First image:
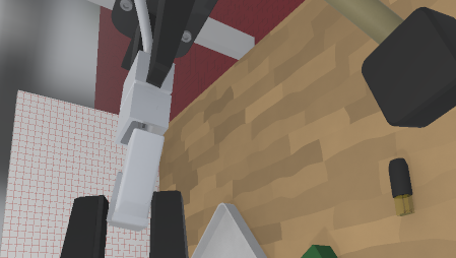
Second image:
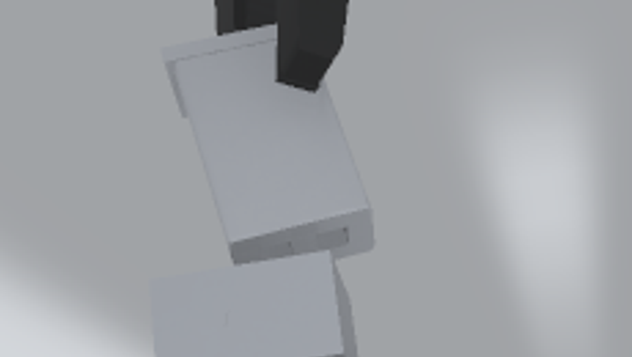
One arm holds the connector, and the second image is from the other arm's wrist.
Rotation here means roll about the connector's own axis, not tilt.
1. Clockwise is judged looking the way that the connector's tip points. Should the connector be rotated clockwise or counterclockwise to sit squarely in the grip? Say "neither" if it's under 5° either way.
Counterclockwise
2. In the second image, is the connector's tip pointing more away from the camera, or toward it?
Toward
